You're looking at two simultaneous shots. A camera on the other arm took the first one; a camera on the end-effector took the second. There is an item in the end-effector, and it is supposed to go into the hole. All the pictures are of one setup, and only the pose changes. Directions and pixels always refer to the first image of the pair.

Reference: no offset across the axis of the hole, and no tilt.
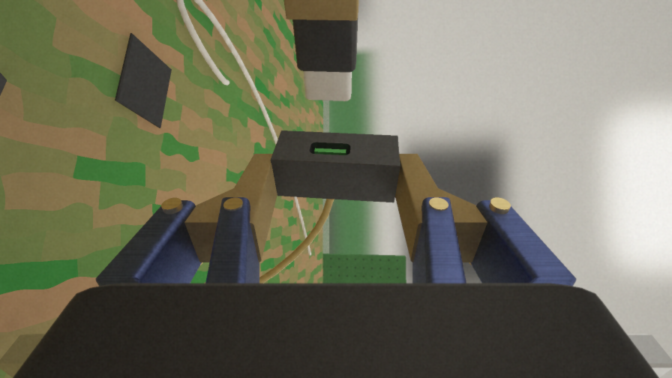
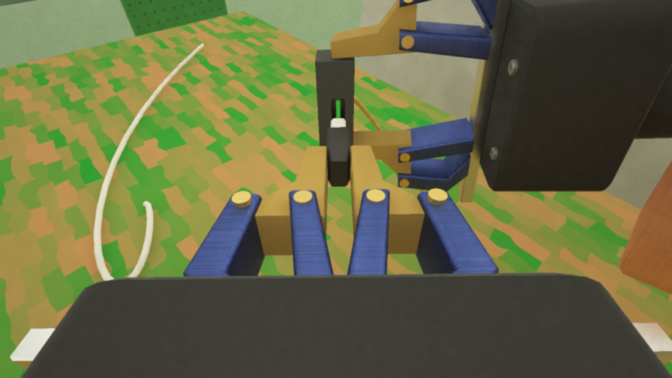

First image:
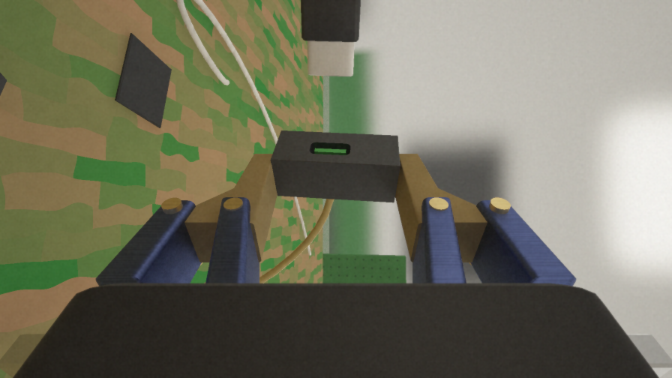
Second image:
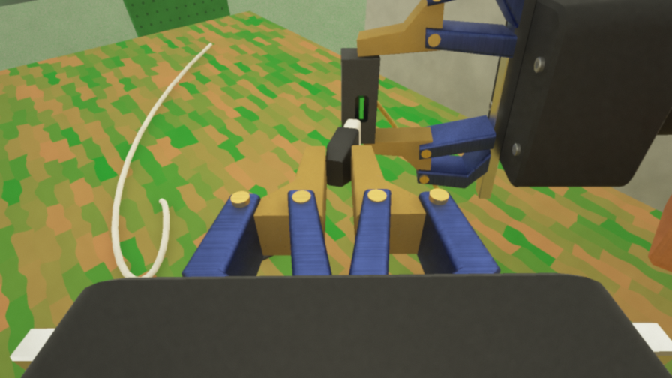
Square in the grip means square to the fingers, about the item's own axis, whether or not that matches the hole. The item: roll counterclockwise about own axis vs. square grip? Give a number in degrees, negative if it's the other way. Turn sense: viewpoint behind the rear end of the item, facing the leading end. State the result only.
+1
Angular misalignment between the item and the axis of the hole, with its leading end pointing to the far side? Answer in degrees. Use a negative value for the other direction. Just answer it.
-15
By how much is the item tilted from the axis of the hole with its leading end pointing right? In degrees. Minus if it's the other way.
-2
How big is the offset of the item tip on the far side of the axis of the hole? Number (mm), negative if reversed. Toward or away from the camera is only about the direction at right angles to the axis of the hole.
+4
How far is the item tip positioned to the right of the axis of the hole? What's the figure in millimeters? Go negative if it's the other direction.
+1
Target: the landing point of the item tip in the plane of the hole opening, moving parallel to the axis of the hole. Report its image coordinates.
x=332, y=140
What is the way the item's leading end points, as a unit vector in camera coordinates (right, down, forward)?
[-0.02, 0.87, 0.49]

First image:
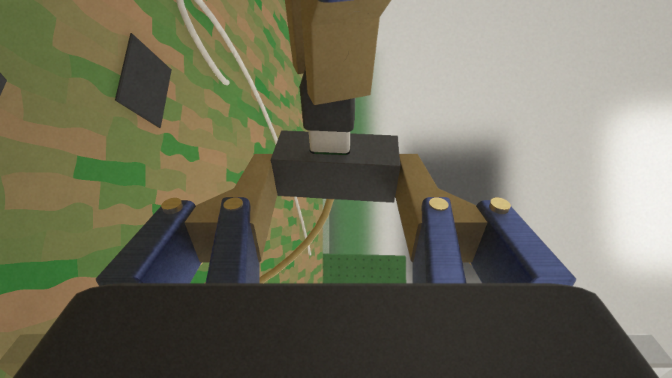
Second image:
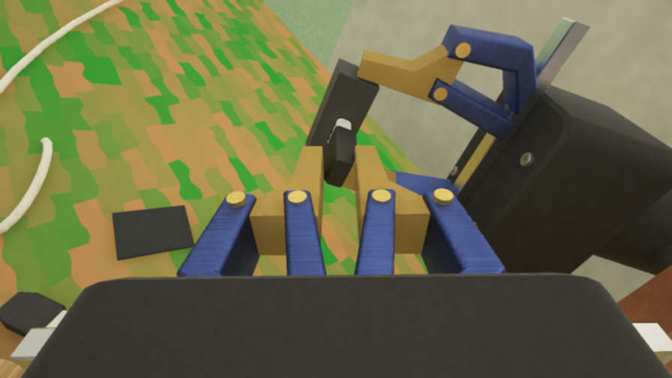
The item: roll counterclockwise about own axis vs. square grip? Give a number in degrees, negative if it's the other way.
-23
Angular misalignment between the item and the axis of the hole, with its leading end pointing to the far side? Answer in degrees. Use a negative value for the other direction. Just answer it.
-1
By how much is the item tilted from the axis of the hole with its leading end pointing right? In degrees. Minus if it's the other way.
0
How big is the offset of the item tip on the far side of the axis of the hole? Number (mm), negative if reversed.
0
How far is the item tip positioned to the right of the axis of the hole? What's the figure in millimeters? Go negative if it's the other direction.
0
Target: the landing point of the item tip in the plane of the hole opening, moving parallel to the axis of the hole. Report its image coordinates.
x=330, y=148
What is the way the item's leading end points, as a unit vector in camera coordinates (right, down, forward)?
[0.01, 0.72, 0.70]

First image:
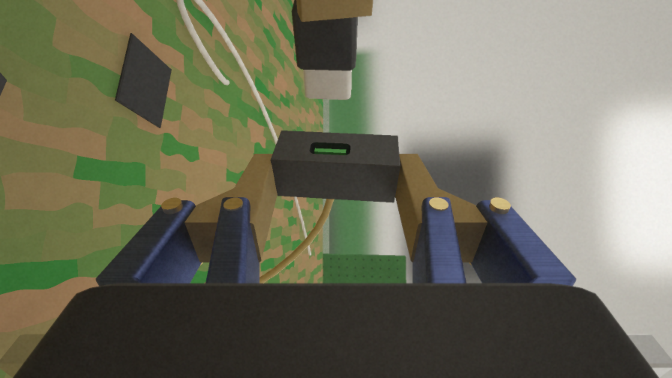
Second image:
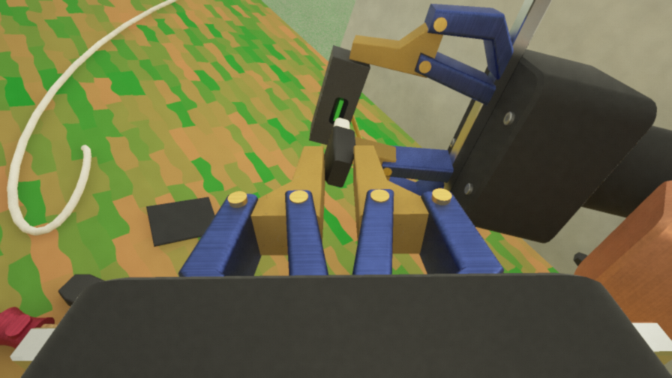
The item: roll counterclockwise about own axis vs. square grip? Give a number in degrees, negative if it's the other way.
-18
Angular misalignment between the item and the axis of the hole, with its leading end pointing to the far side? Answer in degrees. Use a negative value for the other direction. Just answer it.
0
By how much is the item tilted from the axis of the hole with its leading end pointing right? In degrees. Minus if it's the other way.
0
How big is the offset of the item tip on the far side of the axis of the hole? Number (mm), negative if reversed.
0
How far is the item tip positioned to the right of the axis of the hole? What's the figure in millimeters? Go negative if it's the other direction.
0
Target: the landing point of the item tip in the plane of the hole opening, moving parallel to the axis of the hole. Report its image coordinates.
x=330, y=148
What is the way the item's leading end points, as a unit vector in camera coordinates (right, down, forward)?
[0.01, 0.71, 0.70]

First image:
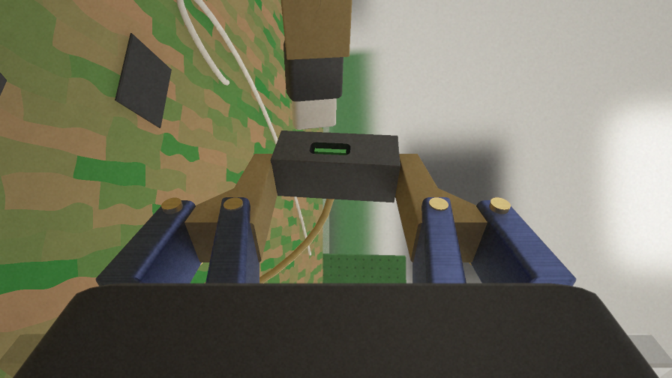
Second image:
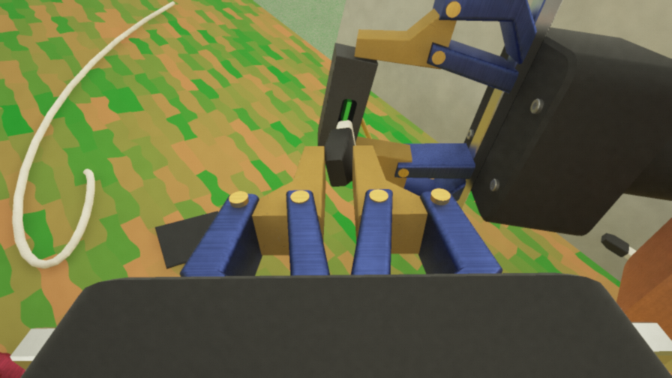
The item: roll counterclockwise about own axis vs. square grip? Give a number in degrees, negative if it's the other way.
+10
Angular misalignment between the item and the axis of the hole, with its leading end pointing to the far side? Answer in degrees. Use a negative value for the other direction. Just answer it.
-11
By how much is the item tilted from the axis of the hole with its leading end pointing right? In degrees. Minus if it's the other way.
-3
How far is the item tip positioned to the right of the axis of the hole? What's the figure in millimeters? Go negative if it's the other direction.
-4
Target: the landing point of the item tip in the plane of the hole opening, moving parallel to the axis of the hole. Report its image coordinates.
x=316, y=149
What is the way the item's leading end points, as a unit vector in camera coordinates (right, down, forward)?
[-0.03, 0.83, 0.56]
